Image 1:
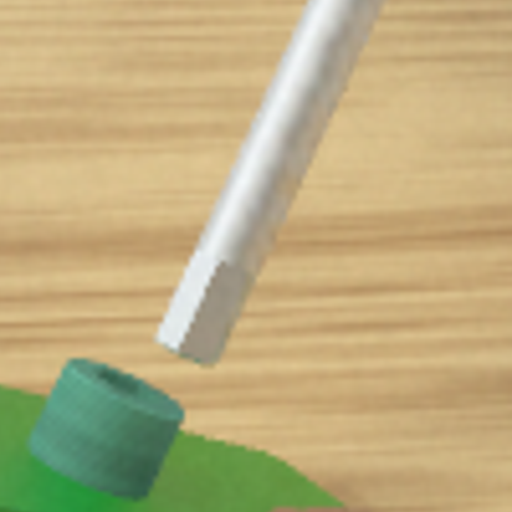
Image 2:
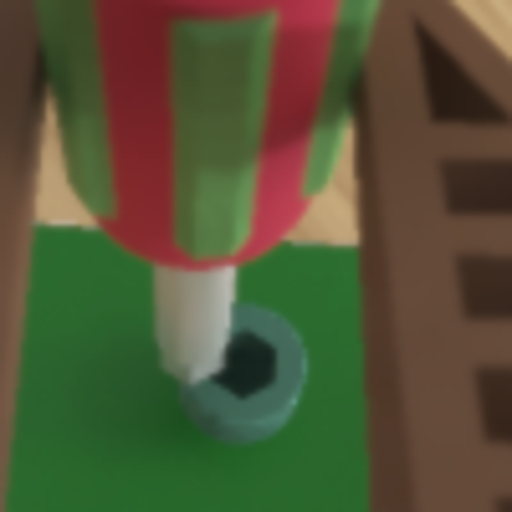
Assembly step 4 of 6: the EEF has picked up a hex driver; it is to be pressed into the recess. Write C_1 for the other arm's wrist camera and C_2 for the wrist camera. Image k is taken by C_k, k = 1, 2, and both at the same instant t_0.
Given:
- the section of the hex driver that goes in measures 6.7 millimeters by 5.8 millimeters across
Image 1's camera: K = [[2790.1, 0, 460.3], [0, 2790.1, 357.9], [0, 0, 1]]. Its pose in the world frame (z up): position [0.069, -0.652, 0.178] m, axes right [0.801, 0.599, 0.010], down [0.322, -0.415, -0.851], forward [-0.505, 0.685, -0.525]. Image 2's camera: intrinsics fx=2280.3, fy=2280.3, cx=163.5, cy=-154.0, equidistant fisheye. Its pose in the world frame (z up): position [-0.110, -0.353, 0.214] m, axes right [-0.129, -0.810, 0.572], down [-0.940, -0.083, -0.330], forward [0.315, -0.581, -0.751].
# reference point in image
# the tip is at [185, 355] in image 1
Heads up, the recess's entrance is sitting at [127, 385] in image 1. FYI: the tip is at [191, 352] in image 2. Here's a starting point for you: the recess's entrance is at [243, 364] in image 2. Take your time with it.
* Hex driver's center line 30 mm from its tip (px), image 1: [315, 70]
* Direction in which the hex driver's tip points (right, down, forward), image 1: [-0.42, 0.90, 0.08]
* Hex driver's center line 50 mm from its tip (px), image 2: [195, 227]
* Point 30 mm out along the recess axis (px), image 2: [264, 283]
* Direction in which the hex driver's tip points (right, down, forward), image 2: [0.01, 0.40, 0.92]
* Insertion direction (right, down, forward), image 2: [-0.03, 0.44, 0.90]
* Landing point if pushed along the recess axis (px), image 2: [190, 362]
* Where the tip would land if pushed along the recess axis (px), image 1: [165, 395]
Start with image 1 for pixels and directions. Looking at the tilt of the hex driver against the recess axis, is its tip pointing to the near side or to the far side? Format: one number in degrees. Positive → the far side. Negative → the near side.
-3
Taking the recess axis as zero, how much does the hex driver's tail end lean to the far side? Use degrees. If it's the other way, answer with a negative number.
3
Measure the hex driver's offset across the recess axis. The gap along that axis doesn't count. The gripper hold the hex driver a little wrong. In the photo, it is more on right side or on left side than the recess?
Right side
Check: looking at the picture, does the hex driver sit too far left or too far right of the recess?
Too far right
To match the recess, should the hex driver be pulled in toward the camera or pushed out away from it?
Pulled in
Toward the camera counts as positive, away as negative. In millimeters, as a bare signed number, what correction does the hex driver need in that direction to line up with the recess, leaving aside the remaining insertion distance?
3.8
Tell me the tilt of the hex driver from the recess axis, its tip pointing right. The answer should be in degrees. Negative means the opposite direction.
1
